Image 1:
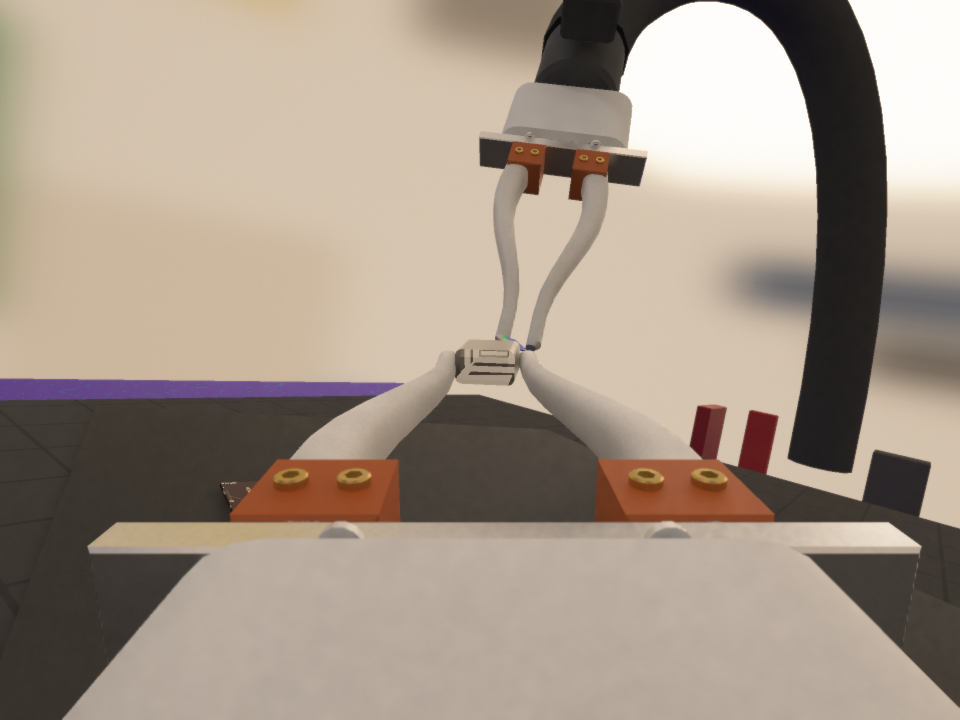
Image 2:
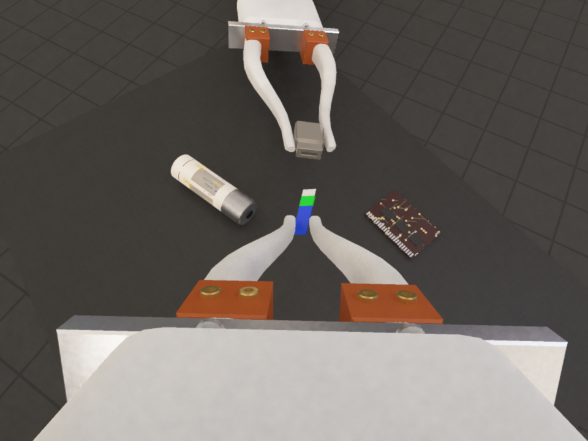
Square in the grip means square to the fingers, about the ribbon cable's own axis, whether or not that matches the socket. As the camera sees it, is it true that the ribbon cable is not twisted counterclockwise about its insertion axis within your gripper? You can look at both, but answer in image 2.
No

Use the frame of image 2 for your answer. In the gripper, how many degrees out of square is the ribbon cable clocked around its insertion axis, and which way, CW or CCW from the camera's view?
30.4° CCW

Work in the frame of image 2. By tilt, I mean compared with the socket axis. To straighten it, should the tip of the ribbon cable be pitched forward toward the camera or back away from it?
The tip should be pitched back away from the camera.

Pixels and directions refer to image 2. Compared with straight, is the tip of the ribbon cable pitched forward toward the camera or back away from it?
The tip is pitched forward toward the camera.

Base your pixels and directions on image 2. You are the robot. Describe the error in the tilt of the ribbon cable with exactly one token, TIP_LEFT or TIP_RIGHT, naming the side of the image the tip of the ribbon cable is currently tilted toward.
TIP_RIGHT

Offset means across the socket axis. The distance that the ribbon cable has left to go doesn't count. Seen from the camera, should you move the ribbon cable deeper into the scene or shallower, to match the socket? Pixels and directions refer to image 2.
Shallower

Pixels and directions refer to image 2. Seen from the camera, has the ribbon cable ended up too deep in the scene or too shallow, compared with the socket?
Too deep

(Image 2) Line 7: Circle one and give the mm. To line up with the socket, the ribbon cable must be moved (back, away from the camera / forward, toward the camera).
Forward, toward the camera, 1 mm

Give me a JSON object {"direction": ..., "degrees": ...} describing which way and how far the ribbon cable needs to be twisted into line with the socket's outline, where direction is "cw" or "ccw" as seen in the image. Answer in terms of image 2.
{"direction": "cw", "degrees": 36.9}

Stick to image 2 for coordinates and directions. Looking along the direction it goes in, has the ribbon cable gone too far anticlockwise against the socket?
Yes

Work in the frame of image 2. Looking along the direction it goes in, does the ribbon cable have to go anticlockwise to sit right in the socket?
No
